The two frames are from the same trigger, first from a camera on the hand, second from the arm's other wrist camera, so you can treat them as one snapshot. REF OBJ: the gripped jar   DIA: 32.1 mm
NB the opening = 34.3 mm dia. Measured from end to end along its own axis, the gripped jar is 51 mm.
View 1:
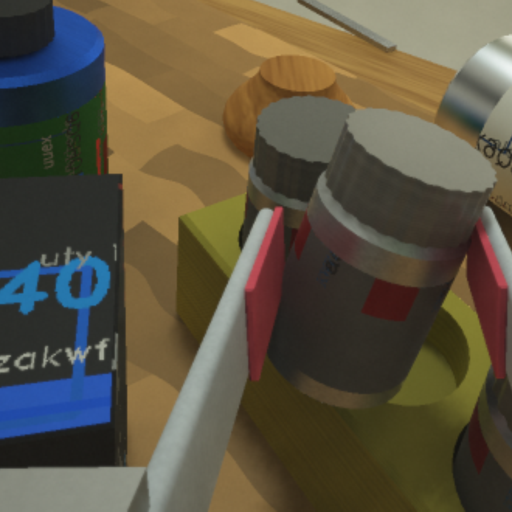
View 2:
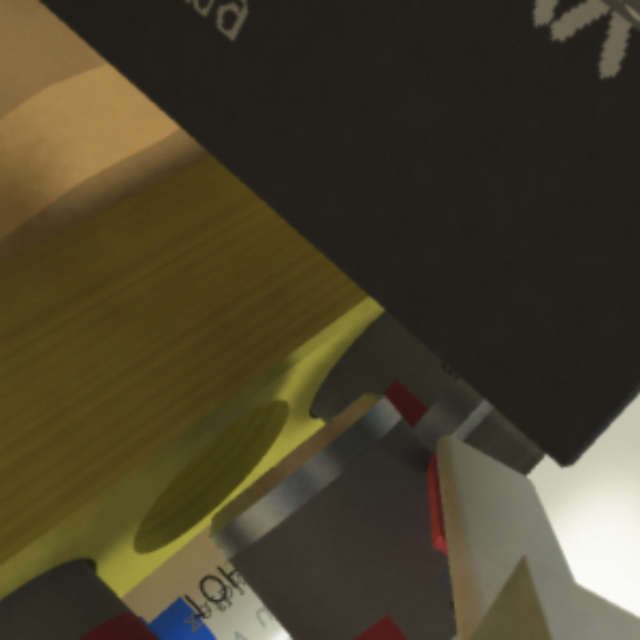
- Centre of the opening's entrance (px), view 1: (399, 341)
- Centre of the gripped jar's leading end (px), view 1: (332, 353)
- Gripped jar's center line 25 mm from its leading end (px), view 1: (373, 258)
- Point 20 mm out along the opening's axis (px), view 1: (416, 281)
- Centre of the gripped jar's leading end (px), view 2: (289, 453)
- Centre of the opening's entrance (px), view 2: (215, 477)
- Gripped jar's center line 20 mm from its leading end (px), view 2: (376, 561)
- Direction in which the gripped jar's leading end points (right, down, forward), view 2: [-0.63, -0.78, -0.03]
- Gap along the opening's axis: 10.4 mm
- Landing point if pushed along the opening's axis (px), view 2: (239, 405)
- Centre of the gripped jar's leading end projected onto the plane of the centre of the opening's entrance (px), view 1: (325, 385)
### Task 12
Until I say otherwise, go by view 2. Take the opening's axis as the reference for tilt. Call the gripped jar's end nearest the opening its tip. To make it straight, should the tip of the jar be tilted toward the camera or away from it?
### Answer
The tip should be tilted 13° away from the camera.
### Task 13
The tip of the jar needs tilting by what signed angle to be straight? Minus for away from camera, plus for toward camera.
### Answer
-13°
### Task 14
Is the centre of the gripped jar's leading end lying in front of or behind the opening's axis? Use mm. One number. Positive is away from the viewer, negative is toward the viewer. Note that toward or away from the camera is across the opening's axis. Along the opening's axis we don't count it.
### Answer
-19.7
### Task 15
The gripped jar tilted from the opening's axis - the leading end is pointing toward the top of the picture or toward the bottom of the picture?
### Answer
Up
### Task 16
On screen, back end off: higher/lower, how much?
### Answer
Lower, 7°
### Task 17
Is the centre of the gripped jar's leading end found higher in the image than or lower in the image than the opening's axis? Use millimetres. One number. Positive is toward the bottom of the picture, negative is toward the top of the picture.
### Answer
-10.4
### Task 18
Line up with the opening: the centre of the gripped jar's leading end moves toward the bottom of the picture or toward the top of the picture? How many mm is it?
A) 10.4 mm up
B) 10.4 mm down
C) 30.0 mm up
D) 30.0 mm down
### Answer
B
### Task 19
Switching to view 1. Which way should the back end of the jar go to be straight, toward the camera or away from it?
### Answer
Toward the camera, by 11°.
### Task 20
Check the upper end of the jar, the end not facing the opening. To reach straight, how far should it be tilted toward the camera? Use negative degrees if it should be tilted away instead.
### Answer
11°
